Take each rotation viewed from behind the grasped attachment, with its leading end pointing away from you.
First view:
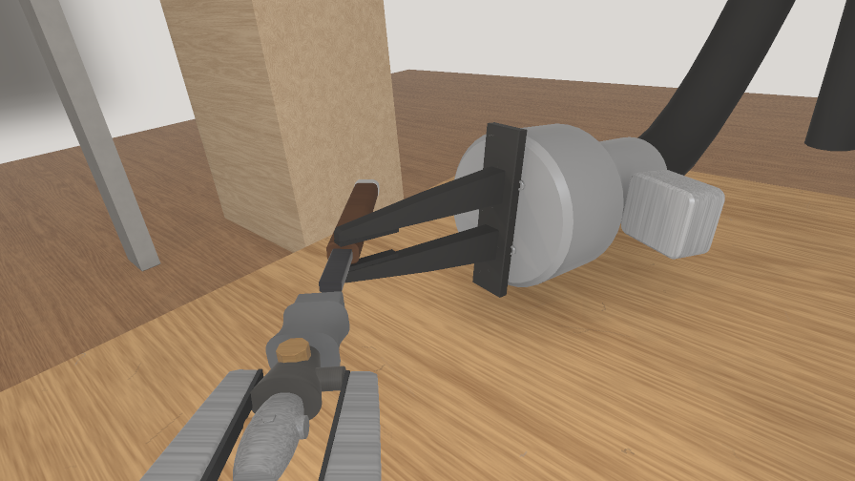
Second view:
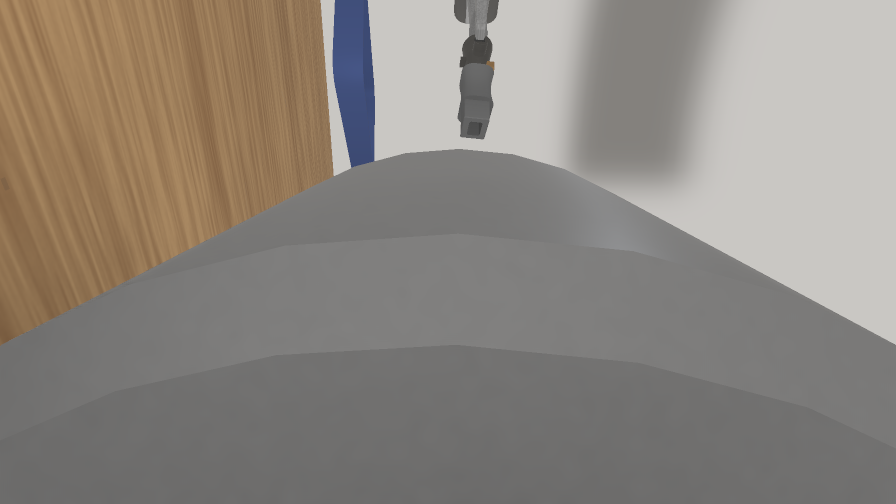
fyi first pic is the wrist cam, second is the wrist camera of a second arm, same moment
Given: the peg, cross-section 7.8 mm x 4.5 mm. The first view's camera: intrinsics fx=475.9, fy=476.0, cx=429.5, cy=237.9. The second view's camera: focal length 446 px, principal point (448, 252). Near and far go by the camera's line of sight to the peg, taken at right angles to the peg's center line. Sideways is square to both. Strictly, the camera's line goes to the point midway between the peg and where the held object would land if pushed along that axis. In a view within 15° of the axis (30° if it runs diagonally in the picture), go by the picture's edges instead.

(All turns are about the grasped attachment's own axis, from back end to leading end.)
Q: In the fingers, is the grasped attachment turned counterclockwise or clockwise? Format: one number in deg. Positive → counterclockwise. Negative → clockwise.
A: +5
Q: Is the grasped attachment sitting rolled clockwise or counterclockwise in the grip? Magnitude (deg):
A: Counterclockwise, 5°
